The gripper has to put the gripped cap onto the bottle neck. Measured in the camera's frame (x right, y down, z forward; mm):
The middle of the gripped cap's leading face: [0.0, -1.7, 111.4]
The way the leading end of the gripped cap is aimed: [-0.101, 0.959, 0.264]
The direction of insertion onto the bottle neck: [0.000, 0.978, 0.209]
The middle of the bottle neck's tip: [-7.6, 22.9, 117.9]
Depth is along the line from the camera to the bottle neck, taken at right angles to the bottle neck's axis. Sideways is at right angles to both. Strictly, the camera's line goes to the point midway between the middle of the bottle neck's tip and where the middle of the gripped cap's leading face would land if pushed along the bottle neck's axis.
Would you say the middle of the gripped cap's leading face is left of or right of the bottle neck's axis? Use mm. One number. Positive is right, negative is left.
7.6
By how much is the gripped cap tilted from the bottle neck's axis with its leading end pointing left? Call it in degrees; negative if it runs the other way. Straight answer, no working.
5.7
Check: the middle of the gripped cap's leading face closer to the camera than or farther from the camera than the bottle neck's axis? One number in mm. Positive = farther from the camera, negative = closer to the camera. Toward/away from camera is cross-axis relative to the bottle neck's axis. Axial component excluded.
-1.5
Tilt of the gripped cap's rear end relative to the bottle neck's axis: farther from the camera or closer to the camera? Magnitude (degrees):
closer, 3.5°
